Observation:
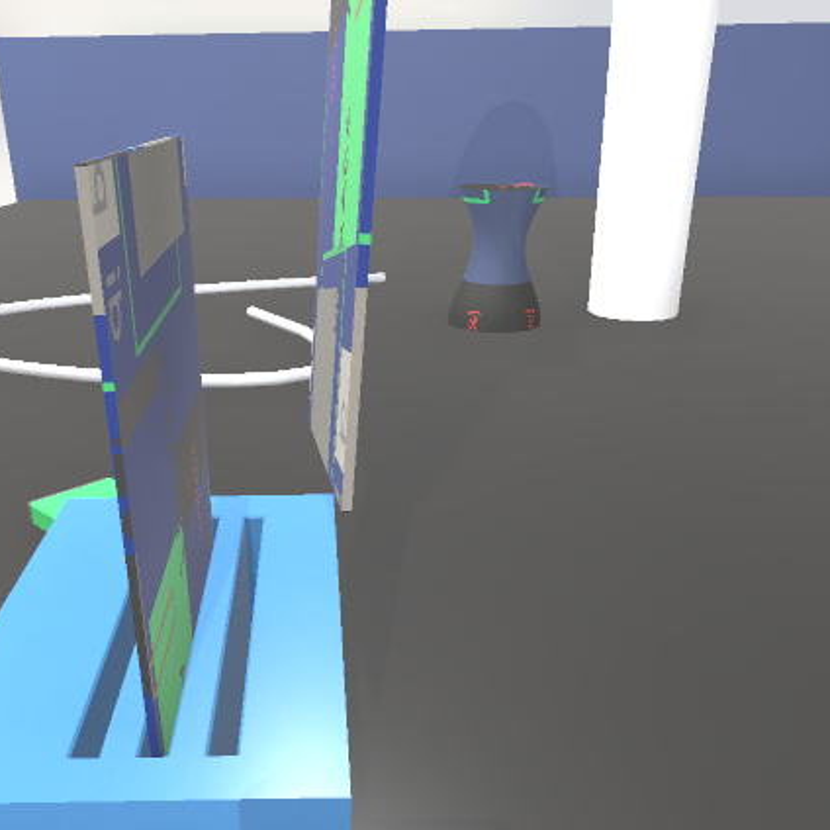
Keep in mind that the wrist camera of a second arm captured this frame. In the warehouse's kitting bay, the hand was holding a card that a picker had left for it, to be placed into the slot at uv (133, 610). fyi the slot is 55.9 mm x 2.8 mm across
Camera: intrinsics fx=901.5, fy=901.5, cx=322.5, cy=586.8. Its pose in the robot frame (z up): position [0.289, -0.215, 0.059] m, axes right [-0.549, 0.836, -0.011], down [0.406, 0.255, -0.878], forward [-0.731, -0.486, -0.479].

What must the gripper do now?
Swing the card's top 5° left and 10° to the near side, pivoting on its tip. Roll it 3° clockwise, as seen from its top. Shift the card 23.5 mm left and 3.9 mm to the far side. Then slide it straight in.
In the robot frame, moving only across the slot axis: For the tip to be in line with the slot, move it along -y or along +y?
-y
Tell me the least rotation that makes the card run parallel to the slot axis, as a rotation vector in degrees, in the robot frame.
[-2, 11, 0]
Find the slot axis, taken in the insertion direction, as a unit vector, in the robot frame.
[0.00, 0.00, -1.00]
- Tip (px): (324, 456)
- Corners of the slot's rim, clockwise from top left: (156, 517), (174, 517), (98, 755), (69, 756)
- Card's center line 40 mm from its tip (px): (348, 50)
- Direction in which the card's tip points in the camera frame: [-0.06, 0.95, 0.31]
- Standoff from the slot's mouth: 20.2 mm
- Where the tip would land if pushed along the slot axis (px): (326, 612)
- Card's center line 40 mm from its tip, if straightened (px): (319, 37)
